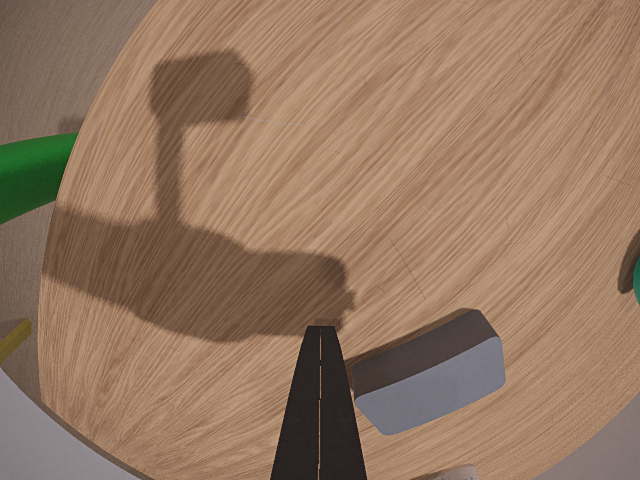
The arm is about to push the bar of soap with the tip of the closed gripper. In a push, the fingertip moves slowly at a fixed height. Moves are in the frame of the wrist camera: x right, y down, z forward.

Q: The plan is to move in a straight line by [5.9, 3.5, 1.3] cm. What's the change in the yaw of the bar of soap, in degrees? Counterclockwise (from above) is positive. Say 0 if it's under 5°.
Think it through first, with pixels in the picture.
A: The push goes from [320, 332] to [417, 375].
In the picture, it goes mostly right.
The center of mass is at [432, 379].
The push's line passes through the center of mass.
Pushing right, through the center of mass, slides it with almost no turn.
Answer: 0

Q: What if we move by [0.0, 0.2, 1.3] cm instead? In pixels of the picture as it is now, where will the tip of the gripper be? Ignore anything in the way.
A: [320, 328]
